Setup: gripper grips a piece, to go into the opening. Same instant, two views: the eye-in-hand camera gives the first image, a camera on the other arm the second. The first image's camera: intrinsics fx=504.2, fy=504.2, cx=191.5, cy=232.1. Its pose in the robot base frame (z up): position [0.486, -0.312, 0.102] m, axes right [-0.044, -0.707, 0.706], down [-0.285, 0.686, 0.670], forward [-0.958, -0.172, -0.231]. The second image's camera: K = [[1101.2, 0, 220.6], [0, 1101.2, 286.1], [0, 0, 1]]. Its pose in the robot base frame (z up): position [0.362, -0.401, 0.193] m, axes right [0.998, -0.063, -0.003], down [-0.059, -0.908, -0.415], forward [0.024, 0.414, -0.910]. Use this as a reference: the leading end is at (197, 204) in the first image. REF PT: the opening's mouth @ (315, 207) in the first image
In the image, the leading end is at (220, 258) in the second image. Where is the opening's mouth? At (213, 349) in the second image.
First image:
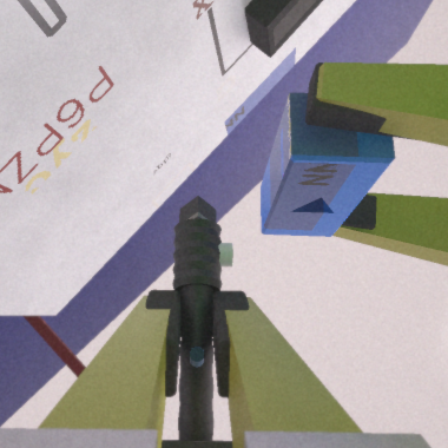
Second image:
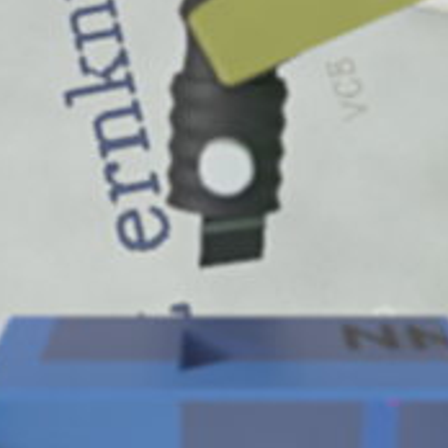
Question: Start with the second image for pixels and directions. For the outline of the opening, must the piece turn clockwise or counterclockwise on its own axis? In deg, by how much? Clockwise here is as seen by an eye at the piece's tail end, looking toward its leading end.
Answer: 0°

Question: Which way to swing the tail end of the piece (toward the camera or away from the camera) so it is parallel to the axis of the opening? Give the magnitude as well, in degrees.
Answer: Away, 1°

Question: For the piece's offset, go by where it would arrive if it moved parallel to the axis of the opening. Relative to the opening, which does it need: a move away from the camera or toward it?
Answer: toward

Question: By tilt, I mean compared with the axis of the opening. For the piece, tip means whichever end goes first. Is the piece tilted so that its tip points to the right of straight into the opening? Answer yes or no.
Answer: no

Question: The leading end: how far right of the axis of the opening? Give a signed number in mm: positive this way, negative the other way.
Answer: 0.8
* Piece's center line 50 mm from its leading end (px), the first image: (196, 412)
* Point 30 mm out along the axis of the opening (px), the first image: (320, 325)
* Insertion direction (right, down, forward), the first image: [0.04, -0.94, 0.33]
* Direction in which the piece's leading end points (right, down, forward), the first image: [0.01, -0.93, 0.37]
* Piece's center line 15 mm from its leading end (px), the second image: (226, 141)
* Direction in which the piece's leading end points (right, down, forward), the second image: [-0.05, 0.94, 0.34]
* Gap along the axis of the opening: 0.4 mm
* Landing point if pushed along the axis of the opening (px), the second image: (220, 261)
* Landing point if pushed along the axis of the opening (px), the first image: (198, 202)

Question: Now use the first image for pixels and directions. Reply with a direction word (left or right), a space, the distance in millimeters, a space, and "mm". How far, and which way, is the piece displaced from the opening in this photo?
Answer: left 29.6 mm

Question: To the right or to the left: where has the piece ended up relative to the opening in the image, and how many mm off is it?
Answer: To the left, 29.6 mm
